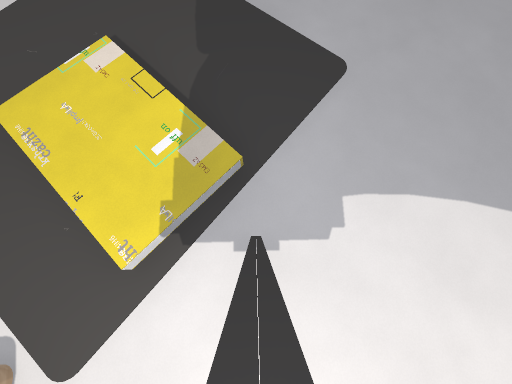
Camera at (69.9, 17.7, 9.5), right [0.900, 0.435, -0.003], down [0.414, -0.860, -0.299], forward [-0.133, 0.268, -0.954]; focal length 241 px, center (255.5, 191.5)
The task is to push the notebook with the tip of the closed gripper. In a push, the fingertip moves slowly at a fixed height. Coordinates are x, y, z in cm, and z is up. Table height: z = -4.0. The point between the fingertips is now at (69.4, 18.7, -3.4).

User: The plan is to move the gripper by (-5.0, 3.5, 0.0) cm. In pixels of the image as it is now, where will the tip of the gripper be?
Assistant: (205, 154)

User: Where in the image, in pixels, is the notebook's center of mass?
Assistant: (117, 138)

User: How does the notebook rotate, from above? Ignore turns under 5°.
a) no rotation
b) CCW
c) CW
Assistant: b

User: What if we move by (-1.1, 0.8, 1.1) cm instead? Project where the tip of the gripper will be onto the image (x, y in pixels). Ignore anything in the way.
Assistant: (243, 219)
